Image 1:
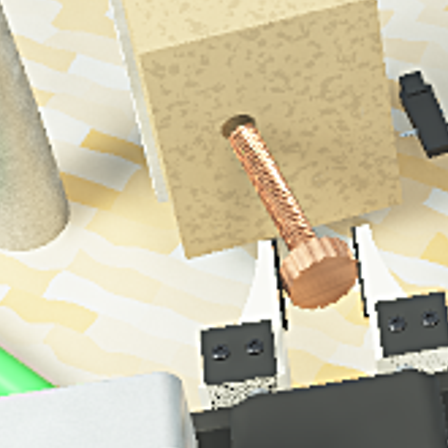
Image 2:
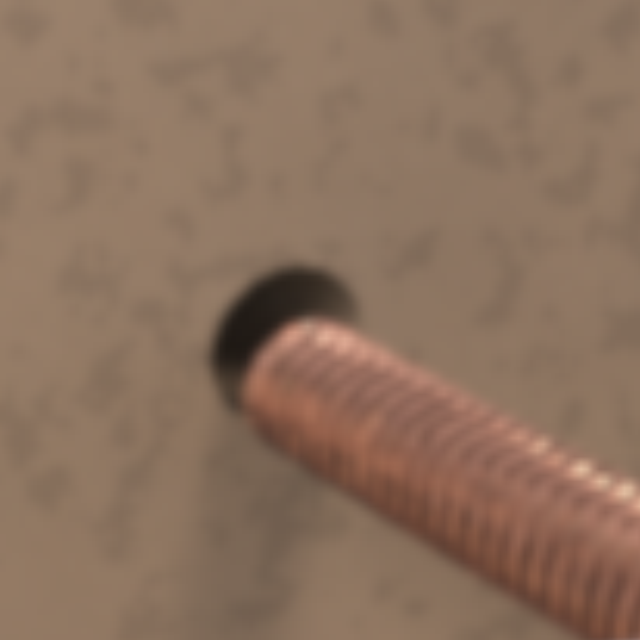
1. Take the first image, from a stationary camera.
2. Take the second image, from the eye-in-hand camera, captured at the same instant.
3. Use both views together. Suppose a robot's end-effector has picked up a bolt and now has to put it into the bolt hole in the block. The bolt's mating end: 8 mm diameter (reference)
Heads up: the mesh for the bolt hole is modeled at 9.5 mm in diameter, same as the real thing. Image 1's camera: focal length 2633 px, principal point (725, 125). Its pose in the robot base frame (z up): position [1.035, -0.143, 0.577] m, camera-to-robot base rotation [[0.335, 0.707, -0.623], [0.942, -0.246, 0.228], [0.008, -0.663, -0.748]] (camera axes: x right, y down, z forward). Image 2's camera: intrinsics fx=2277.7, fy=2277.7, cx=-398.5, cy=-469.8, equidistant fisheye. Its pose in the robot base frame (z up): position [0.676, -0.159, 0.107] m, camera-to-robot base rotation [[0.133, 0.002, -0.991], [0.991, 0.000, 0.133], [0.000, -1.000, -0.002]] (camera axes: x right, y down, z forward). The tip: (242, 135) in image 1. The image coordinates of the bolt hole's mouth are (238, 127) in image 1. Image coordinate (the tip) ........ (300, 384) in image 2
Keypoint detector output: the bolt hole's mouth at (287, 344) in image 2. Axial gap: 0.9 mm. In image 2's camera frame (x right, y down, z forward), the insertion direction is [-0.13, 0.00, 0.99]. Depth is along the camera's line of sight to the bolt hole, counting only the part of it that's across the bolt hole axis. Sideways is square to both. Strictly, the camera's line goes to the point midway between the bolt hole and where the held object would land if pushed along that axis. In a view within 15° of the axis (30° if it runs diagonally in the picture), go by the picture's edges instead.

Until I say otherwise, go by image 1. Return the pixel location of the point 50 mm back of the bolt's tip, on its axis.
(316, 268)
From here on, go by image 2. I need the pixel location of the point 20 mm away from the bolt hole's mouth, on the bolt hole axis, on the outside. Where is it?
(453, 477)
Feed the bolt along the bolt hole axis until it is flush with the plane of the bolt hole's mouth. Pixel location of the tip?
(293, 378)
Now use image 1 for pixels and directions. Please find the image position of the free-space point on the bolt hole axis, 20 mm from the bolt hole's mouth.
(256, 183)
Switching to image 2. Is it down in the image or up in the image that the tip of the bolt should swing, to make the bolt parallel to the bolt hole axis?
Up
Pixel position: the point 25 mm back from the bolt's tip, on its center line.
(584, 547)
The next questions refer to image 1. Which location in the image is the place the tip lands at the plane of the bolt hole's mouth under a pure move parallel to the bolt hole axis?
(242, 132)
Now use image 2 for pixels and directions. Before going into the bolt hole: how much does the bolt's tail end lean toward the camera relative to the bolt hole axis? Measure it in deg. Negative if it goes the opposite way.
-7
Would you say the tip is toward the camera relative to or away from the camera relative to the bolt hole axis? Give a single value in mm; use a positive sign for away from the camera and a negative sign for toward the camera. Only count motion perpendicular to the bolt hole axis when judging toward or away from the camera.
+1.8
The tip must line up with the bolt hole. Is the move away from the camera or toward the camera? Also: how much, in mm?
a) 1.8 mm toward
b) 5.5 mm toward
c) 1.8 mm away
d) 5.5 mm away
a
